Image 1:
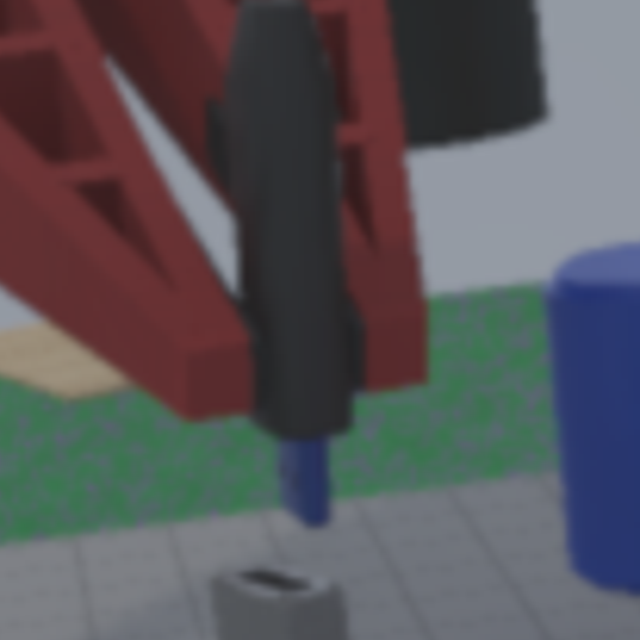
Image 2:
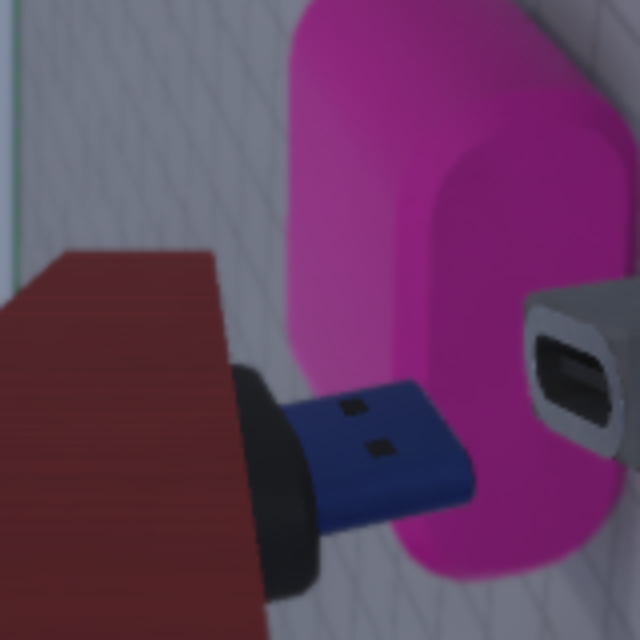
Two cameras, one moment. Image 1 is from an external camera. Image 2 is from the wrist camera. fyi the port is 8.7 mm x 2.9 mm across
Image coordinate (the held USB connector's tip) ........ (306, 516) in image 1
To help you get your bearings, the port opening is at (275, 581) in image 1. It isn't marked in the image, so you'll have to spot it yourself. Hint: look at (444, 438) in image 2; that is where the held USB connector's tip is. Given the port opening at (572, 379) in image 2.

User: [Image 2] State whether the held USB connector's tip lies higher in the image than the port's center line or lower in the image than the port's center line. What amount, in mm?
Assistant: Lower, 1.5 mm

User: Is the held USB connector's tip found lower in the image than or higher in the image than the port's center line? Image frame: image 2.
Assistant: Lower

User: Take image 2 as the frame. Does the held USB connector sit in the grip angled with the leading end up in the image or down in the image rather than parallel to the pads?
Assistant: Up

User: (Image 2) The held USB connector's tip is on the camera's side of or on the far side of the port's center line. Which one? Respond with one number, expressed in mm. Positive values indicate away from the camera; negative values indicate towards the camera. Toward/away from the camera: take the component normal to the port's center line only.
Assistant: 2.6

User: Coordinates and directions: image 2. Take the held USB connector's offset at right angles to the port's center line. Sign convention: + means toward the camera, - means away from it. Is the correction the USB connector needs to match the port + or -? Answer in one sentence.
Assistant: The correction is +.

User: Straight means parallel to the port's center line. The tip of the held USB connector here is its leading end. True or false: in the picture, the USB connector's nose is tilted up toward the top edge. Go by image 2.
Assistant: True

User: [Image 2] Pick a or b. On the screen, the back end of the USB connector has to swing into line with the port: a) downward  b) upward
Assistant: b

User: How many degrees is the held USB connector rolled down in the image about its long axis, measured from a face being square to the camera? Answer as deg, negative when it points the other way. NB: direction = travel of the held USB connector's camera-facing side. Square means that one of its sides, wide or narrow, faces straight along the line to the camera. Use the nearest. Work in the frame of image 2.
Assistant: 30

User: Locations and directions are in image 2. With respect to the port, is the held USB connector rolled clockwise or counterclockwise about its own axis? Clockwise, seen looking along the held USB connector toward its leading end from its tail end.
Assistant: Clockwise

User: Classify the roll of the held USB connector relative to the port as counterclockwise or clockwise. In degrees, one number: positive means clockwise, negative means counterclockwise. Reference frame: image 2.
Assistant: 16

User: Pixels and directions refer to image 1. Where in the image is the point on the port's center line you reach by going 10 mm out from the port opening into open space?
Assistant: (260, 454)

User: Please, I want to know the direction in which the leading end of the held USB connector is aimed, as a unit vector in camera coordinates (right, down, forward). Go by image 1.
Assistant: [0.04, 0.96, 0.27]

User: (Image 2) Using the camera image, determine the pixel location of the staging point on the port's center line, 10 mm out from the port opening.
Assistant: (341, 416)

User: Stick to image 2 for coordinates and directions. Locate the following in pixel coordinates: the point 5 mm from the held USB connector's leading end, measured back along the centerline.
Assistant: (329, 462)

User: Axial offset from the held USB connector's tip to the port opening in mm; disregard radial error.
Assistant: 5.1 mm

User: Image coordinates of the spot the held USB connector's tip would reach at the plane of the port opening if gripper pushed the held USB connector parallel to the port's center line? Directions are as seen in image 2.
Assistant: (557, 420)

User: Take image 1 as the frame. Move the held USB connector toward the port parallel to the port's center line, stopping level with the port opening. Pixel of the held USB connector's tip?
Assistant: (313, 580)

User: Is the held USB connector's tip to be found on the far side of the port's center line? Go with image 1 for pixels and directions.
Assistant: No

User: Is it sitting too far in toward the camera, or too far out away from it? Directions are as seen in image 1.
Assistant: Too far in toward the camera
